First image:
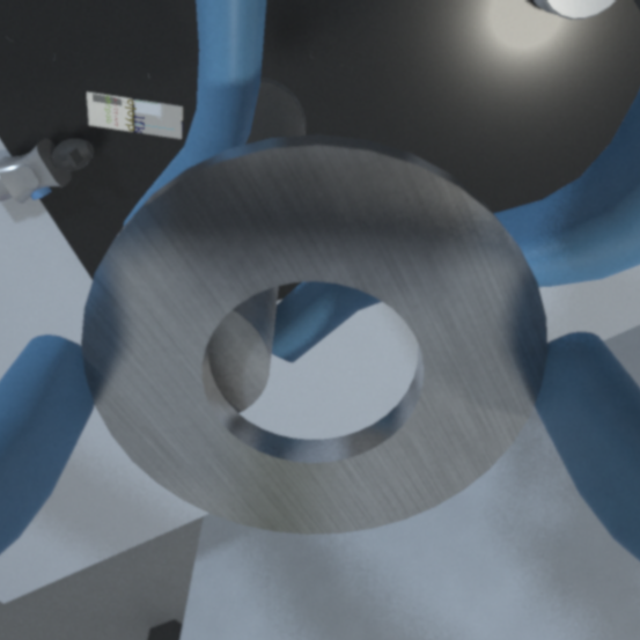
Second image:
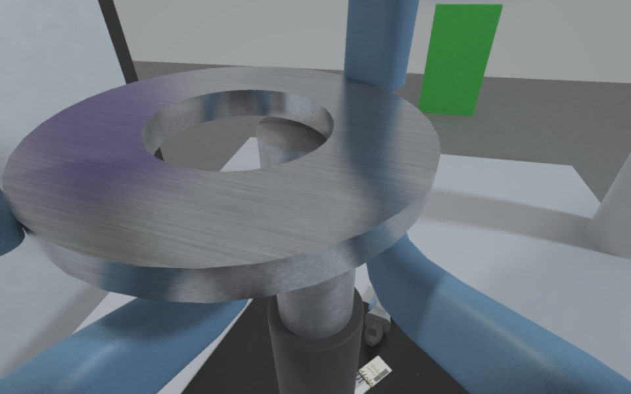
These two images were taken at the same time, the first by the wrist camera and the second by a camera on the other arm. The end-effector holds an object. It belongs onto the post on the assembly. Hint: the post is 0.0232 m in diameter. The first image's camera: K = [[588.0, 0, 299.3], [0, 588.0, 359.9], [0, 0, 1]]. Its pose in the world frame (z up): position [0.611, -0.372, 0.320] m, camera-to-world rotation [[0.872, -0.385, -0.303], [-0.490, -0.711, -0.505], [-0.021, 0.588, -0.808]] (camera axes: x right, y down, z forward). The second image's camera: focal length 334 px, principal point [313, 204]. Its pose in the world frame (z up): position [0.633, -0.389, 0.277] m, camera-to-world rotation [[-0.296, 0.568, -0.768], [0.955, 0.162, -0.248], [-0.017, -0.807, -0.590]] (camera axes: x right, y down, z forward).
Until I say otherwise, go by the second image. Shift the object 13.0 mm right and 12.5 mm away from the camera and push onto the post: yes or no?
No. Swing the object's tail end 2 degrees away from the camera, pivoting on its leading end. Then make that move, and push it straight on.
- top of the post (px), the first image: [192, 364]
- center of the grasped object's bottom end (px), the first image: [312, 359]
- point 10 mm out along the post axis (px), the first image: [180, 407]
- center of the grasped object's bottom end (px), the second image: [244, 150]
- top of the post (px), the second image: [311, 126]
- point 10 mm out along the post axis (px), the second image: [310, 76]
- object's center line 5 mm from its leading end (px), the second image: [241, 123]
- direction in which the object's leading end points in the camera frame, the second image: [-0.02, 0.79, 0.62]
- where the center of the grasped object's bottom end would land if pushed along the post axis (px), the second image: [246, 158]
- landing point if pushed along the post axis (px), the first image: [312, 353]
